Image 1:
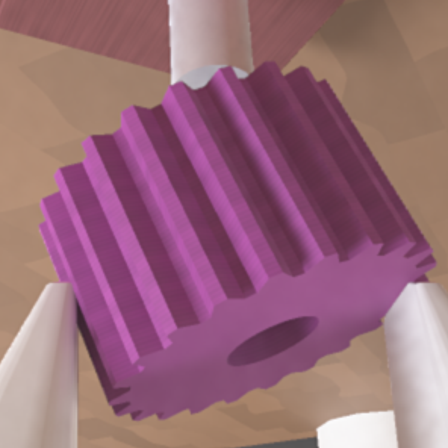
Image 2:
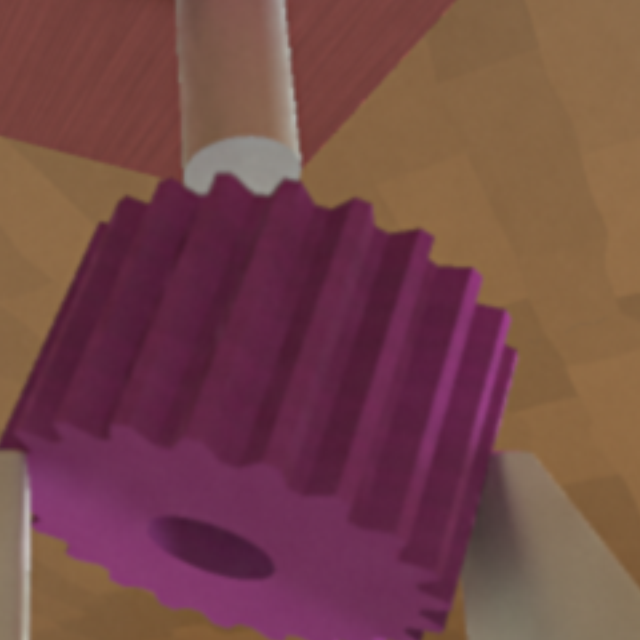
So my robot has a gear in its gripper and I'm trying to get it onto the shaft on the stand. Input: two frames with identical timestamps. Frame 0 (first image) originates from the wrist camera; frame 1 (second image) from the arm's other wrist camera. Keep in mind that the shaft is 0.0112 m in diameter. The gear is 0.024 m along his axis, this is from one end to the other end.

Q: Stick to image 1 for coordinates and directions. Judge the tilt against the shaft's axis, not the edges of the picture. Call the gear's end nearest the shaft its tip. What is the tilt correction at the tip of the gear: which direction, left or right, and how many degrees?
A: Right, 21°
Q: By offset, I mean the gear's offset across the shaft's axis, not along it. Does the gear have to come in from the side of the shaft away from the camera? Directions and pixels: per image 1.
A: No
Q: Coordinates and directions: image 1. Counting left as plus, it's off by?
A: 3.7 mm
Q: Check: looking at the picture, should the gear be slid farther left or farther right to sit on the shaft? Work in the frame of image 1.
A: Farther right
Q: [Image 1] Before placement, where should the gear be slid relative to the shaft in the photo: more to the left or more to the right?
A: It should be slid more to the right.
